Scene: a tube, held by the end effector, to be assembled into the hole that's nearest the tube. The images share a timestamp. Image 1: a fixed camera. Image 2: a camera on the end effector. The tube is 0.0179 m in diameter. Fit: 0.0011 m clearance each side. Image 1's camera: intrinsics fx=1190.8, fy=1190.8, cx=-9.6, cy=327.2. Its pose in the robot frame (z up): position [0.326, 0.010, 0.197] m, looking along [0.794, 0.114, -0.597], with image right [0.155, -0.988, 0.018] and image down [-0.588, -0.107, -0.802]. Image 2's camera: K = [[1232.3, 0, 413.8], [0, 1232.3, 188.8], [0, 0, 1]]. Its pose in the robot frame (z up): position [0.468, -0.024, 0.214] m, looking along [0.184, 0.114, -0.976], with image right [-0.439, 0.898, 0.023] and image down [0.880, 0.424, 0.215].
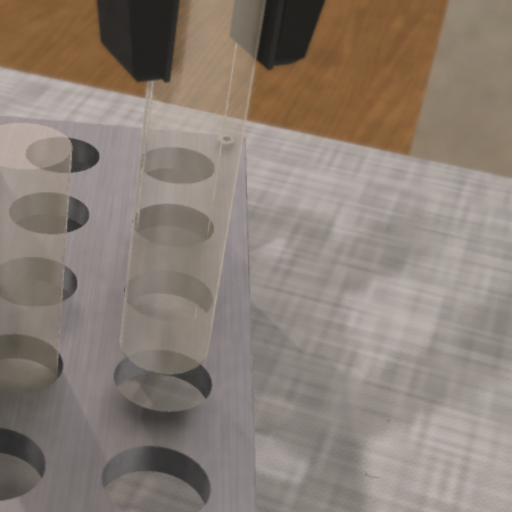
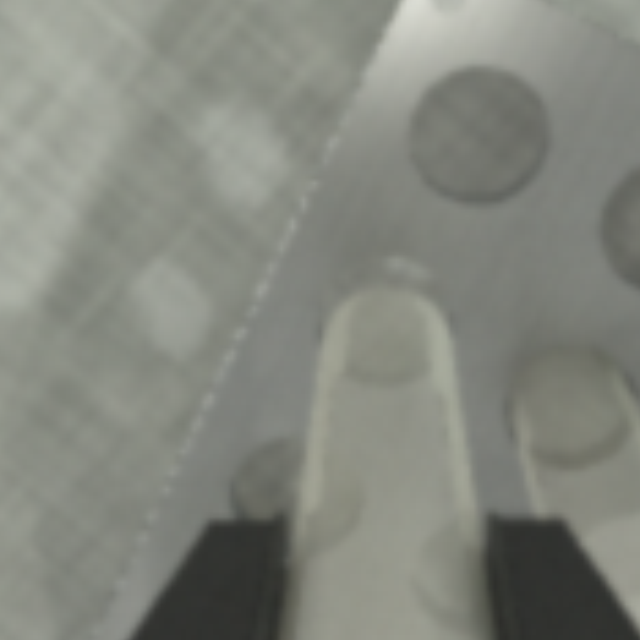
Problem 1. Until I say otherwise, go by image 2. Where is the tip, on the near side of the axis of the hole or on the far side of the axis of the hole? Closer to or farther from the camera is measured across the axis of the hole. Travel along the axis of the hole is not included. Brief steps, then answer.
Image 2: tip at x=386, y=346, hole at x=385, y=323
Image 1: tip at x=163, y=349, hole at x=162, y=379
Let g be the gap along the axis, d the offset away from image 2's camera, and s the offset to the right in image 2
s ≈ 0.3 mm
In image 2 it looks 3.3 mm out along the axis: 0.32 g + 0.95 d = 3.3
In image 1 it looks 6.1 mm out along the axis: 0.78 g + 0.55 d - 0.29 s = 6.1
Solving: g = 7.2 mm, d = 1.1 mm
=> Far side
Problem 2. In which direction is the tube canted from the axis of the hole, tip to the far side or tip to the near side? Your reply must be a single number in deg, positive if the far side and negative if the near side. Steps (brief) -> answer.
If it were straight, the tube would be seen about 20° from end-on
It's seen about 19° from end-on
Its back end leans 20 - 19 = 1° to the near side, so its tip points to the far side
=> +1
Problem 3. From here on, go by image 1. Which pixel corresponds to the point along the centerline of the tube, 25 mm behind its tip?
x=177, y=245
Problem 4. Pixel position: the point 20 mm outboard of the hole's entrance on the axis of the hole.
x=173, y=300
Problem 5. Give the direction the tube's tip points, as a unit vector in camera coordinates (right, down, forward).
[-0.02, 0.80, 0.60]
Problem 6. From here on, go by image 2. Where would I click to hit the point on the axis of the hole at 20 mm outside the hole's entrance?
x=384, y=372
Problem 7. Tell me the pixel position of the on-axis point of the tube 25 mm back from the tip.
x=386, y=415
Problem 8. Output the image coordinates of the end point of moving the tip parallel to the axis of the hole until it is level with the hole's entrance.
x=386, y=329
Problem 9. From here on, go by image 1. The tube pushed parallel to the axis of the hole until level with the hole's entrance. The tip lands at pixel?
x=159, y=376
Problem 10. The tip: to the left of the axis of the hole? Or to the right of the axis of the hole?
Left
